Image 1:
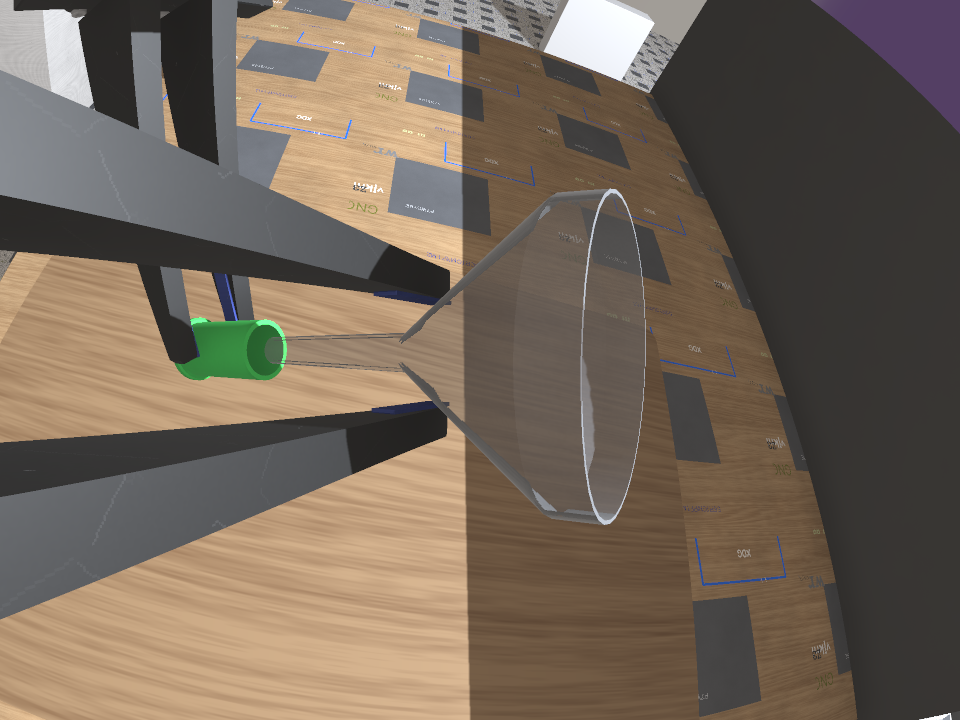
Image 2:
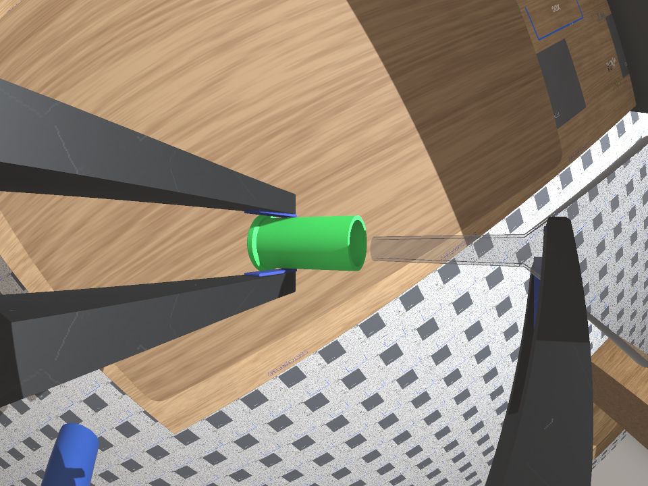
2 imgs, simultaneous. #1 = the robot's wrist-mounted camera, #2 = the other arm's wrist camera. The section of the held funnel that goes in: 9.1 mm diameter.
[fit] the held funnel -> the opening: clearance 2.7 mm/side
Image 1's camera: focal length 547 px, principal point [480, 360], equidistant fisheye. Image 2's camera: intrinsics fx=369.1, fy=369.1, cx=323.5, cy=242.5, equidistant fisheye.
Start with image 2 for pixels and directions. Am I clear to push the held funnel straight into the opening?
Yes. It's lined up and straight, so guide it straight in.
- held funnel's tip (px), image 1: [274, 350]
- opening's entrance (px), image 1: [265, 350]
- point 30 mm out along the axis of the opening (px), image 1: [346, 351]
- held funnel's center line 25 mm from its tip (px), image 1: [343, 351]
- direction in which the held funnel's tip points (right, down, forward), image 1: [-0.90, -0.02, 0.43]
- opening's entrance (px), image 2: [358, 243]
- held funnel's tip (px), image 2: [374, 248]
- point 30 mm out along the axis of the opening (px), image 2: [456, 243]
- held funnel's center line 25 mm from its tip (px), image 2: [457, 249]
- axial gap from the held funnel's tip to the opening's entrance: 5 mm
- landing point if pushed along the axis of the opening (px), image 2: [357, 248]
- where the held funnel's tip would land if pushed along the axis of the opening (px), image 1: [261, 350]
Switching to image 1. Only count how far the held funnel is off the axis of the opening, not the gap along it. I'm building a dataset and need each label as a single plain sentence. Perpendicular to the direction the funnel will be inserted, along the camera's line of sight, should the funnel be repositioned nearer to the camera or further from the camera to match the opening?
It should be repositioned further from the camera.
